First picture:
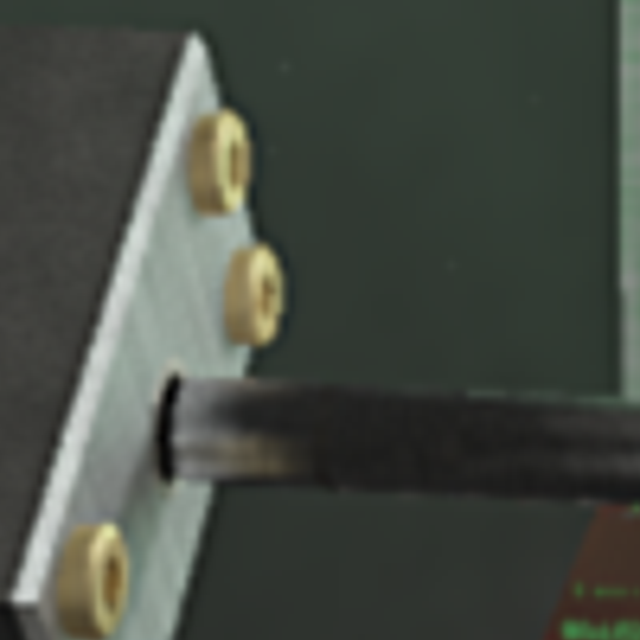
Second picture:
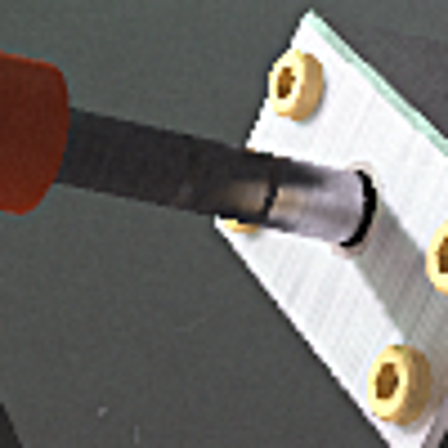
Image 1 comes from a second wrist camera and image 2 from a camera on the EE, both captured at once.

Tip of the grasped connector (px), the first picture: (173,428)
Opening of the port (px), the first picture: (171,428)
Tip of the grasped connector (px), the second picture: (351,209)
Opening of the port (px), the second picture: (353,209)
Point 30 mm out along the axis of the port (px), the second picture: (33,139)
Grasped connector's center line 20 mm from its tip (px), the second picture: (141,162)
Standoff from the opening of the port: 0 mm
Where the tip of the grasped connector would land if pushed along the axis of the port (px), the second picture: (353,209)
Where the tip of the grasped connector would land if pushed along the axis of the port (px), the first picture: (171,428)
